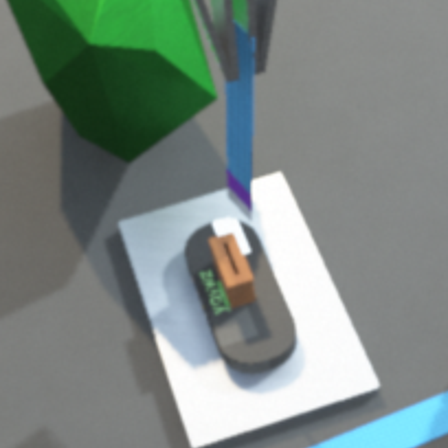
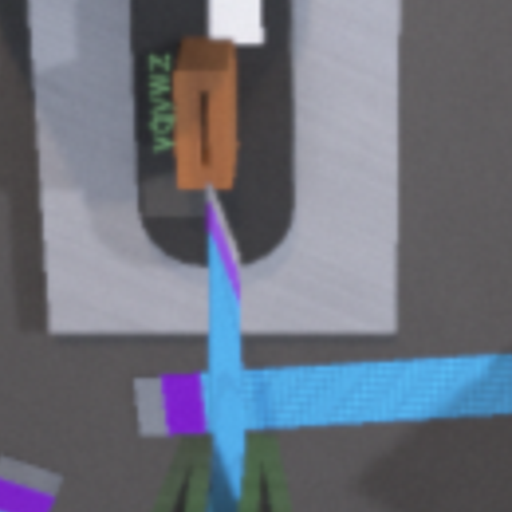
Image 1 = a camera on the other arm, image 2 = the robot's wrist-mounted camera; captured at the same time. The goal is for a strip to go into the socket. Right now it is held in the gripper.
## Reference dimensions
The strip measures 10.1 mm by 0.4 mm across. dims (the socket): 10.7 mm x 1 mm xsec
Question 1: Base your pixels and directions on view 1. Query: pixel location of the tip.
(239,208)
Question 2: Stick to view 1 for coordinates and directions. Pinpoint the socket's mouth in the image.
(230,258)
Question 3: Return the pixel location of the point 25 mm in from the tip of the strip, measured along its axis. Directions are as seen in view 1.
(239,136)
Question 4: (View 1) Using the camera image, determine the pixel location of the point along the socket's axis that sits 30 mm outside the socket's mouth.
(218,182)
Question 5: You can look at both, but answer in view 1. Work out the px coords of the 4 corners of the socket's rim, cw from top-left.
(222,243), (226,242), (238,273), (235,274)
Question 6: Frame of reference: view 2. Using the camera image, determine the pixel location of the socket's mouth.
(203,130)
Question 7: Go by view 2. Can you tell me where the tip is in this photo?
(222,218)
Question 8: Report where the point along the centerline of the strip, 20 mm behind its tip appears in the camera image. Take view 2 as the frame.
(224,323)
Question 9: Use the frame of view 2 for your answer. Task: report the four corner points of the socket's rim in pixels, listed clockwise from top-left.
(198,93), (205,93), (208,167), (200,167)
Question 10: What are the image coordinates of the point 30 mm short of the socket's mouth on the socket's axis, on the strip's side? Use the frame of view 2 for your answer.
(179,265)
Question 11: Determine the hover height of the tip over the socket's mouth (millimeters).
19.4
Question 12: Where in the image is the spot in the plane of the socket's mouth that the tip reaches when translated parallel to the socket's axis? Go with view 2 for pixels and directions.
(234,136)
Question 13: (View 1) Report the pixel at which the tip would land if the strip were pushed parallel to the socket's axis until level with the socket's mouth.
(245,256)
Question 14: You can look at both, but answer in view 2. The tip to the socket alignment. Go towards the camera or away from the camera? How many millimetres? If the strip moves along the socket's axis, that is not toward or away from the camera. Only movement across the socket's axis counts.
0.1 mm towards
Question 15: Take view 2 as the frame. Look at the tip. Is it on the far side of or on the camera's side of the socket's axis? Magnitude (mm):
0.1 mm to the far side
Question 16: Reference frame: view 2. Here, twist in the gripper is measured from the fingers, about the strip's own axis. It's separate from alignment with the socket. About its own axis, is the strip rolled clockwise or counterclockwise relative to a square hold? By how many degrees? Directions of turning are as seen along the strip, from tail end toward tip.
17.1° counterclockwise
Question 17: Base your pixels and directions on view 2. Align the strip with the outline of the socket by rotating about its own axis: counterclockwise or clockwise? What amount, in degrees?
17.1° clockwise
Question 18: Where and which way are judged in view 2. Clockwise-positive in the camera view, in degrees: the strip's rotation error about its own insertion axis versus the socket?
-17.1°
